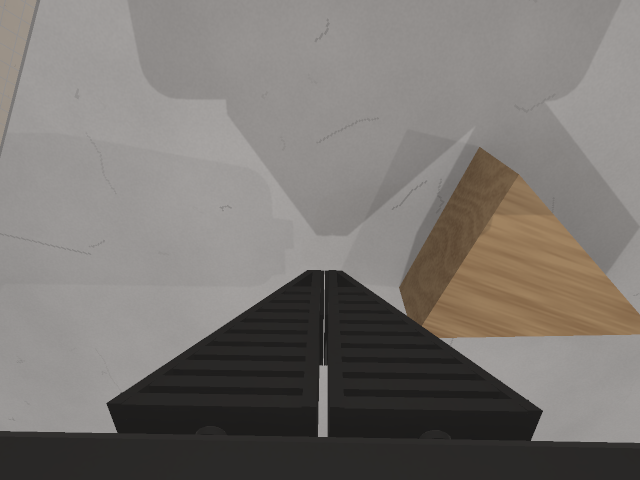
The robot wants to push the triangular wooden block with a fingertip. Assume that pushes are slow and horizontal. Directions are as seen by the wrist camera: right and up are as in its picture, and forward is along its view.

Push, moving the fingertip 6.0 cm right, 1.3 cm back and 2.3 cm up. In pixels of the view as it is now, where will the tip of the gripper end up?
[548, 215]

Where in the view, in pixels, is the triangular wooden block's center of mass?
[509, 265]

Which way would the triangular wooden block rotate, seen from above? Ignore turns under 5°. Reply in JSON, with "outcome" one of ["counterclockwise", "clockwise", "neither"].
{"outcome": "clockwise"}

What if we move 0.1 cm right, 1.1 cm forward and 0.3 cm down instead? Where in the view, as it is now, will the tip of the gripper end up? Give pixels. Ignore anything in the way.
[327, 299]

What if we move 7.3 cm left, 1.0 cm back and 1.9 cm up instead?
[64, 229]
